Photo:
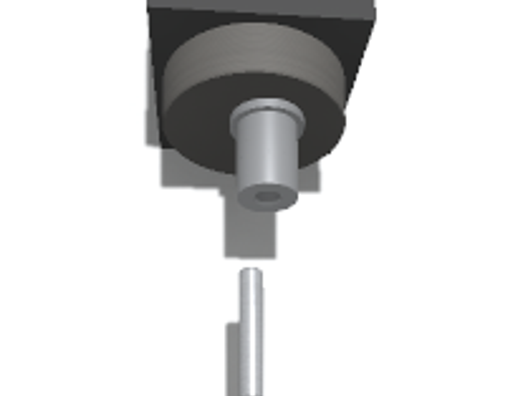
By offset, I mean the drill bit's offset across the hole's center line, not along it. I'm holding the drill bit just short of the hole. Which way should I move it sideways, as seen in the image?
Right.
